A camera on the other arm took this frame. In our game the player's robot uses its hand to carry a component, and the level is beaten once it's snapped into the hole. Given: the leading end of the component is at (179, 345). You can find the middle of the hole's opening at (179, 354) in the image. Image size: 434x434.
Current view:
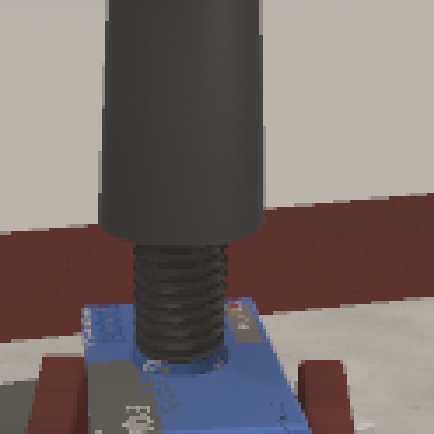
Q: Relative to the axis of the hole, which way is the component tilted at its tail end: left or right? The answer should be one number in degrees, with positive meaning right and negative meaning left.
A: 1

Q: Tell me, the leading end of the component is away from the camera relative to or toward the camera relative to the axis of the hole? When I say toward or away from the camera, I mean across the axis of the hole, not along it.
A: Away

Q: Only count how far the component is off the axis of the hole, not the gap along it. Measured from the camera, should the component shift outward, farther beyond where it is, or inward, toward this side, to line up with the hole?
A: Inward

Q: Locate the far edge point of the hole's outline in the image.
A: (179, 334)

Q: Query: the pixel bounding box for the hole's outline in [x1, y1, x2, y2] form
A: [129, 334, 230, 376]

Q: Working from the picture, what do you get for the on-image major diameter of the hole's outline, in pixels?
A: 101 px

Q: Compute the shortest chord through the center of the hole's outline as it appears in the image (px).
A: 42 px

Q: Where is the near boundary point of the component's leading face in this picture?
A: (179, 363)

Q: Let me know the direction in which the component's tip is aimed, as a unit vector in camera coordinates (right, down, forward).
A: [0.03, 0.85, 0.52]

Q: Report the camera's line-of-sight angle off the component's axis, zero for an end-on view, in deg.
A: 64°

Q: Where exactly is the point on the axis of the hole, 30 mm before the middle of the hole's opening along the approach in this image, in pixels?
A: (179, 182)

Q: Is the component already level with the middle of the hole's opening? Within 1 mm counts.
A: Yes

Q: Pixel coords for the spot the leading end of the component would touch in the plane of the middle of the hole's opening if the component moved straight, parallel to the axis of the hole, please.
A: (179, 346)

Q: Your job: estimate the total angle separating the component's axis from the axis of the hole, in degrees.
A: 2°
